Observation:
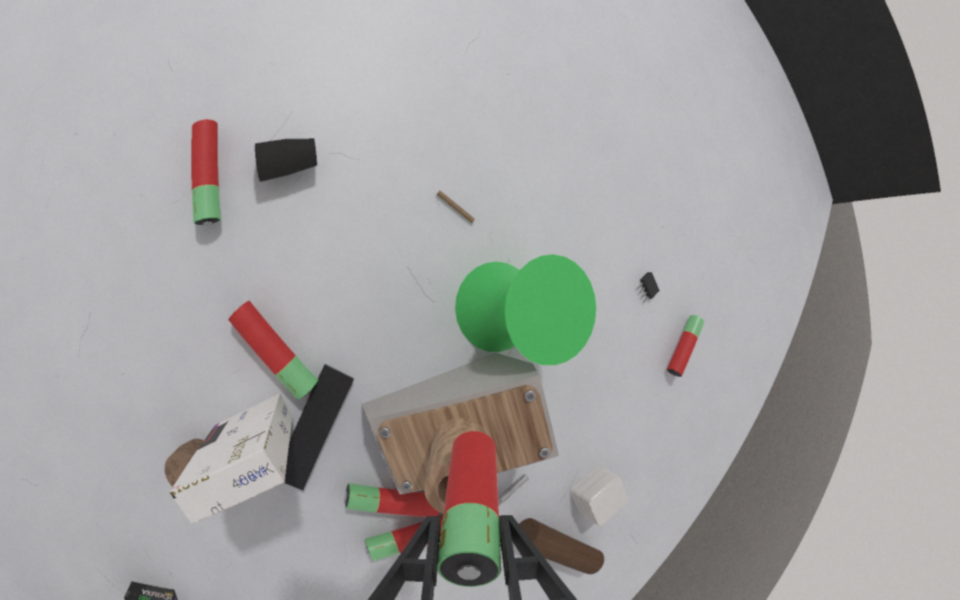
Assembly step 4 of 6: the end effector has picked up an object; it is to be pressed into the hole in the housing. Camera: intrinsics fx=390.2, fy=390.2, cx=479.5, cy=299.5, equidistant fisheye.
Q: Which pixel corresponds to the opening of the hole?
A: (459, 491)

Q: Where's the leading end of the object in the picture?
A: (474, 448)

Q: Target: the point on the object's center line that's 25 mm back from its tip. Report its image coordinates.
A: (472, 486)

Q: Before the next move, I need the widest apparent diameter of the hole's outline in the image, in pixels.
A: 44

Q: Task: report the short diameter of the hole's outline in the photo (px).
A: 34

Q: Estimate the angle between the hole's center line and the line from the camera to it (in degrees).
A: 35

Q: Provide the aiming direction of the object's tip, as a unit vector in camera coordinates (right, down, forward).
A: [0.01, -0.22, 0.98]

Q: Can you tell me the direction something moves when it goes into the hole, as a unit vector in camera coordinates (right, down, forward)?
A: [-0.03, -0.12, 0.99]

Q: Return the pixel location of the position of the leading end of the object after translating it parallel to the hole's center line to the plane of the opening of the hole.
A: (473, 442)

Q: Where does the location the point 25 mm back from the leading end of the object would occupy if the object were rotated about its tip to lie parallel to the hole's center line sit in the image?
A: (475, 481)

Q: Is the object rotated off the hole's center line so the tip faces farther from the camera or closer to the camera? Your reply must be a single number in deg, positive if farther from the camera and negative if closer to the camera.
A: -5

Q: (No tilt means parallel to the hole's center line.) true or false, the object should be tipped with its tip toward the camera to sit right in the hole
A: false

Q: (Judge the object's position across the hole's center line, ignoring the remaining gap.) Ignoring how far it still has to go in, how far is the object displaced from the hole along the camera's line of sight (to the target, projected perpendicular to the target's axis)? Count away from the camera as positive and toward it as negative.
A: -26 mm

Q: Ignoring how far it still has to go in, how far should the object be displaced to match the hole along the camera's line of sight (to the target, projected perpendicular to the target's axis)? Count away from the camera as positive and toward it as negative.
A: +26 mm

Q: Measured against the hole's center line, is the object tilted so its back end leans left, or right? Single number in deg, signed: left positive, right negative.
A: +2
